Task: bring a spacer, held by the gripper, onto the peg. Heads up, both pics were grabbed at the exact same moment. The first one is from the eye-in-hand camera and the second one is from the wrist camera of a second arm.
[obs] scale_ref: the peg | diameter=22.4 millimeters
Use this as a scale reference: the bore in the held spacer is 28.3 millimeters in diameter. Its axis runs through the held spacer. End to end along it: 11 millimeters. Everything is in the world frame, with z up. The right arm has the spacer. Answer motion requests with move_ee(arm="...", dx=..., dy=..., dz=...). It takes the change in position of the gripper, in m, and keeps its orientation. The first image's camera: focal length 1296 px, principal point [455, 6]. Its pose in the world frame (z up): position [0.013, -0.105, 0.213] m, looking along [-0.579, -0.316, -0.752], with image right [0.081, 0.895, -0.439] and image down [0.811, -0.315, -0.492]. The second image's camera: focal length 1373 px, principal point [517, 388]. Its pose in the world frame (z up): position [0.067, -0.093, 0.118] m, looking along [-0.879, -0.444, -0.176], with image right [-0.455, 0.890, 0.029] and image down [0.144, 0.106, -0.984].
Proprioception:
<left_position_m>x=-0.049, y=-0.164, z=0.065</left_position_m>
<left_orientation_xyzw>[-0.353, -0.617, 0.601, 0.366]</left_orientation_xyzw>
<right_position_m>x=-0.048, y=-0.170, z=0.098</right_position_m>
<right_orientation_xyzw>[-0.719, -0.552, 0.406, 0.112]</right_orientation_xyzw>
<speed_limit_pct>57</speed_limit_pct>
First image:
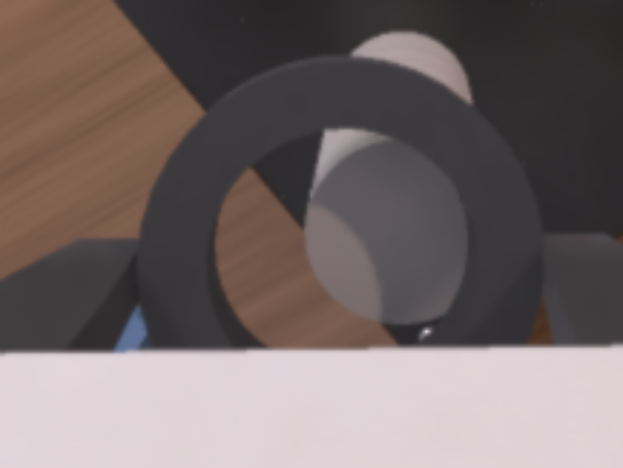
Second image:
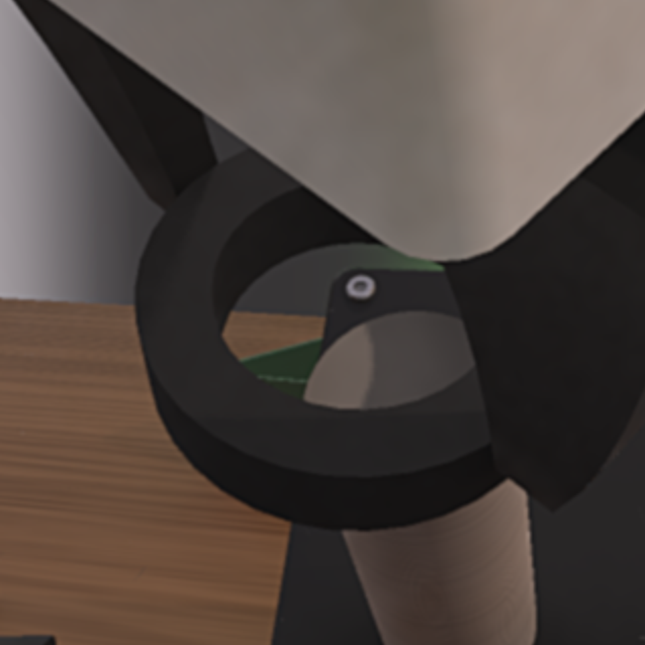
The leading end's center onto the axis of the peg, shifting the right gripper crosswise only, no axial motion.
move_ee(arm="right", dx=0.000, dy=0.006, dz=-0.003)
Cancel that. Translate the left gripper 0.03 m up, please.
move_ee(arm="left", dx=0.000, dy=0.000, dz=0.030)
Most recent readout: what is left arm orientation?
[-0.353, -0.617, 0.601, 0.366]
